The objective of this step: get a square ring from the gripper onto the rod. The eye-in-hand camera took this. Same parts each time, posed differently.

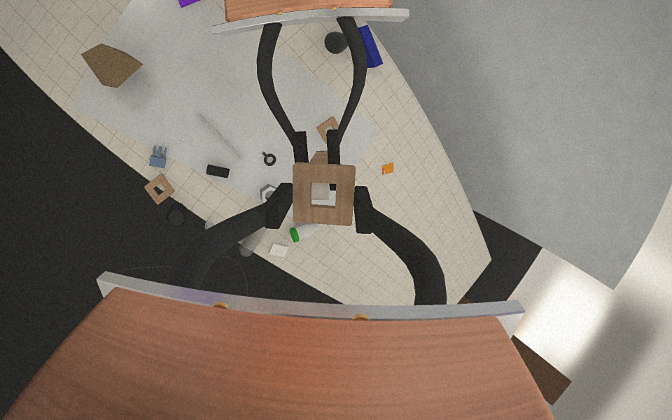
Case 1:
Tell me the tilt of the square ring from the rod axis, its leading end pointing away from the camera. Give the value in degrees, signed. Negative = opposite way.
-1
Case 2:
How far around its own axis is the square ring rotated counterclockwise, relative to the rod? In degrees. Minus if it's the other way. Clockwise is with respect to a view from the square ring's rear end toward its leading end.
-5
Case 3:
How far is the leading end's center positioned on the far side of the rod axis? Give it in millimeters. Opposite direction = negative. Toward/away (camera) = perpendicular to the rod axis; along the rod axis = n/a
+0.5
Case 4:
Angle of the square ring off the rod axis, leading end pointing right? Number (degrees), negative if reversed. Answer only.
+3
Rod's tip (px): (316, 189)

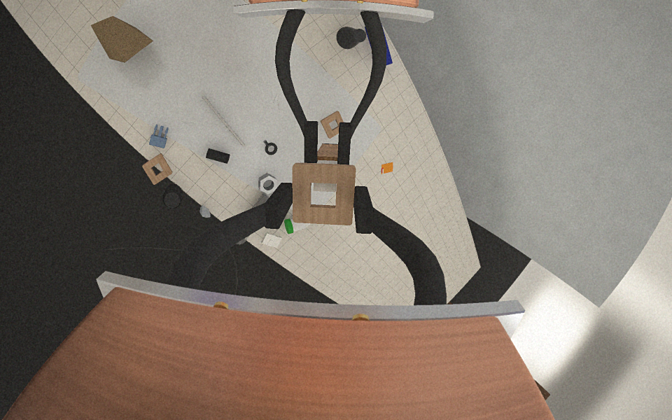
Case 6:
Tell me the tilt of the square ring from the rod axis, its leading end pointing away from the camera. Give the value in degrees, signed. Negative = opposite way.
0
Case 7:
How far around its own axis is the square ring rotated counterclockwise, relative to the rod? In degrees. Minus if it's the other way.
0
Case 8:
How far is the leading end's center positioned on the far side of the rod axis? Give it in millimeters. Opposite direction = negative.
+8.0
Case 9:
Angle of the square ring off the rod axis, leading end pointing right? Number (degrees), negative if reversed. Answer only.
0
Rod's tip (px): (324, 180)

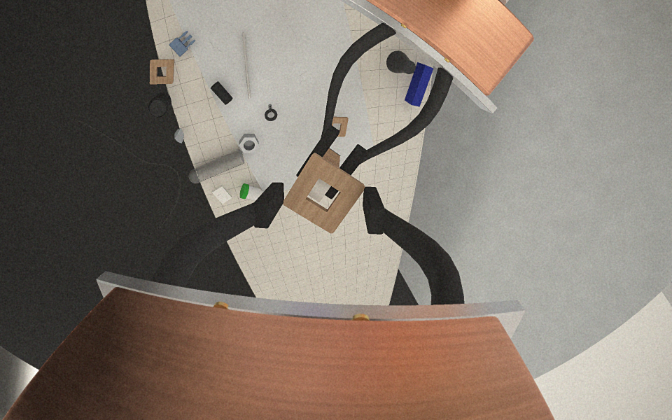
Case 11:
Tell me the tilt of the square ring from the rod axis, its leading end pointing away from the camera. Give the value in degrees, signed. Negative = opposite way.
0
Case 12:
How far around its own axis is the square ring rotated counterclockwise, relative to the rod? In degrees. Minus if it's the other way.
+2
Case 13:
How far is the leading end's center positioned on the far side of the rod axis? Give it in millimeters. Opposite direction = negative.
+2.0
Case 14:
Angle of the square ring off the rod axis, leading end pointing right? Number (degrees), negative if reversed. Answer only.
0
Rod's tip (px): (316, 187)

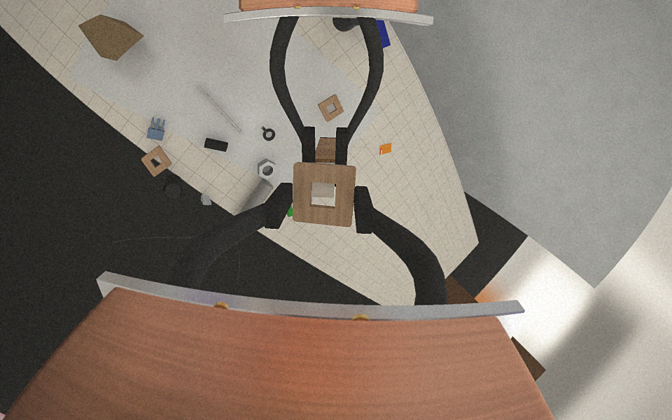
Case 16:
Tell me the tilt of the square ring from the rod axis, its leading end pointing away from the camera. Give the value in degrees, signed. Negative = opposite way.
+8
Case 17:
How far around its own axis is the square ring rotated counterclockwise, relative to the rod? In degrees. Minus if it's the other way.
-1
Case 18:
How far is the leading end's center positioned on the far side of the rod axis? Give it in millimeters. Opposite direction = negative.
+1.3
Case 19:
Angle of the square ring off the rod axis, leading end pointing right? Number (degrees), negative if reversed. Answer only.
+8
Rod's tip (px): (323, 187)

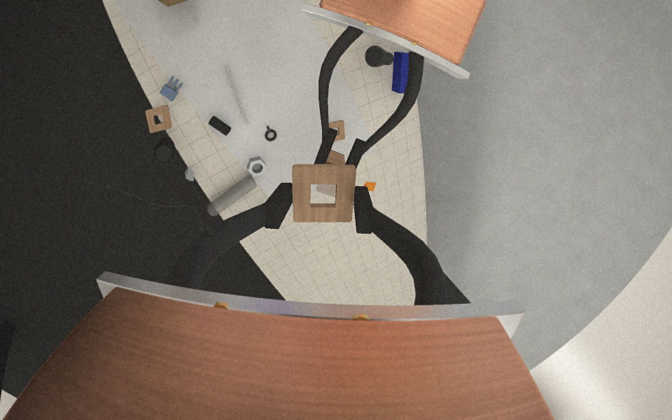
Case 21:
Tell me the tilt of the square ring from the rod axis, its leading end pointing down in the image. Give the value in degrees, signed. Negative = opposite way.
-11
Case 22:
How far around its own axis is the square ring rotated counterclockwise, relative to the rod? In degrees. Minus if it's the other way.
+18
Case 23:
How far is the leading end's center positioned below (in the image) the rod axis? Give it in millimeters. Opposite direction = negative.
+0.1
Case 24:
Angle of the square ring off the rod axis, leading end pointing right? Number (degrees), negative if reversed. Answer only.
-5
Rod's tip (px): (328, 184)

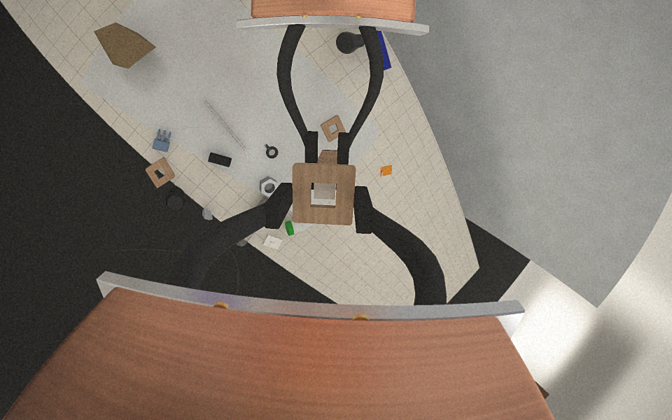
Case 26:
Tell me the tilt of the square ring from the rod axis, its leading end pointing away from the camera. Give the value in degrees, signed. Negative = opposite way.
0
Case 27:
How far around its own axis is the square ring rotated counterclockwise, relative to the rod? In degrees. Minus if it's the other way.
0
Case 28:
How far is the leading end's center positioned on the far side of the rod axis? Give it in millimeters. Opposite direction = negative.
0.0
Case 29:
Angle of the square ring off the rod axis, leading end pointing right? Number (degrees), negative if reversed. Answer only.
0
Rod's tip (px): (324, 188)

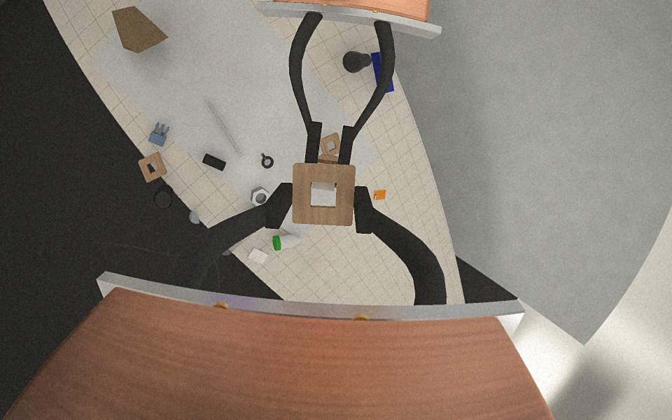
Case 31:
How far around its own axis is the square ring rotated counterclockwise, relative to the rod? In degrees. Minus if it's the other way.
+5
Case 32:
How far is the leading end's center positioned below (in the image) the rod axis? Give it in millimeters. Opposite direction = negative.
+10.1
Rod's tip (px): (324, 178)

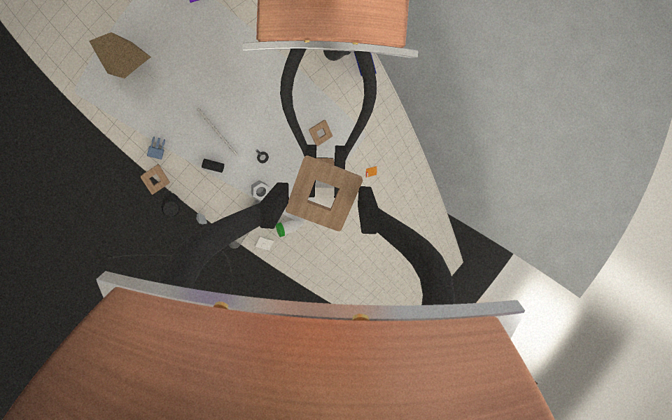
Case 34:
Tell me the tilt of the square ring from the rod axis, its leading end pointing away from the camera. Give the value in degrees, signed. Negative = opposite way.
0
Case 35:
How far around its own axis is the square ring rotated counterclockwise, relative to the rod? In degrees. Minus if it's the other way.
-19
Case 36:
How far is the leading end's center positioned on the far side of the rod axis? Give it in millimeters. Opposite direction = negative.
-13.3
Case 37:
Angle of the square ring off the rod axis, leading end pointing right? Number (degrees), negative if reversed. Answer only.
+4
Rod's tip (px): (324, 197)
